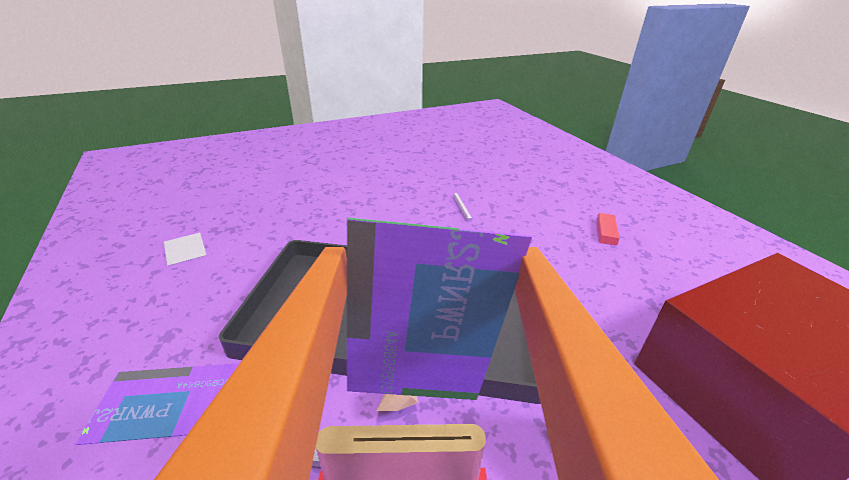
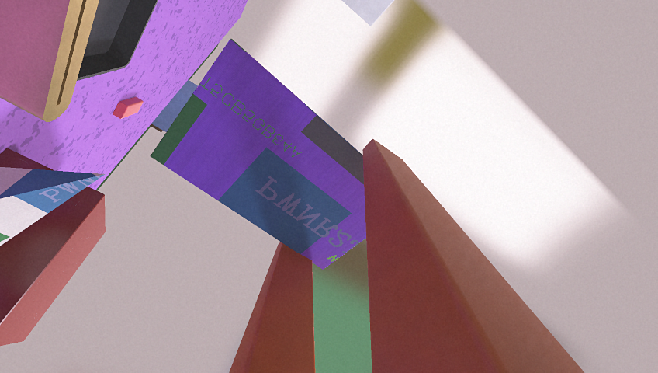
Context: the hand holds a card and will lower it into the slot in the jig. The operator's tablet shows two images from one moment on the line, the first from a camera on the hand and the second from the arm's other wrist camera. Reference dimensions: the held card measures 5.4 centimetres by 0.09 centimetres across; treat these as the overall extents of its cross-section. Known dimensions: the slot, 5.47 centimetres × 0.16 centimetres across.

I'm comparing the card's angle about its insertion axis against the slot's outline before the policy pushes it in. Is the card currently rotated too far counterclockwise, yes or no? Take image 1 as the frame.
No.
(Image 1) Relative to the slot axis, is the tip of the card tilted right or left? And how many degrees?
5° left
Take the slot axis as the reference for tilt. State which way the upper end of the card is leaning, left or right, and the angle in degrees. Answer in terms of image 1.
Right, 5 degrees
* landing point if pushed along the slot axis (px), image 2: (75, 34)
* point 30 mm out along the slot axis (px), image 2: (174, 95)
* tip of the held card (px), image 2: (186, 103)
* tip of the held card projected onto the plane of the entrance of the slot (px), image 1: (412, 438)
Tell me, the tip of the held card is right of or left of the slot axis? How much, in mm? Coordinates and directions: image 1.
0.1 mm left
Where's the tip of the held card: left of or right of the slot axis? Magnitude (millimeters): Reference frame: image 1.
0.1 mm left
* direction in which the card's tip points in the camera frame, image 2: [-0.73, -0.58, -0.36]
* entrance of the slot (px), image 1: (412, 438)
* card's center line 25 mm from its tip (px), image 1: (418, 357)
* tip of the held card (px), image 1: (412, 395)
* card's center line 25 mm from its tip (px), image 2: (248, 150)
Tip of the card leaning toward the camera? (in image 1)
No
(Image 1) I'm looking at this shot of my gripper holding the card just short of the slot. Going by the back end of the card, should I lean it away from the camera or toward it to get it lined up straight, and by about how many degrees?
Away from the camera, 2°
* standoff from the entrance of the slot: 34.2 mm
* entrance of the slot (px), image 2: (75, 34)
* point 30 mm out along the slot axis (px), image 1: (412, 400)
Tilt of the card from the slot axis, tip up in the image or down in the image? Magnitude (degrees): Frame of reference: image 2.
6° up
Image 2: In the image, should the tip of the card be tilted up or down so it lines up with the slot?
down
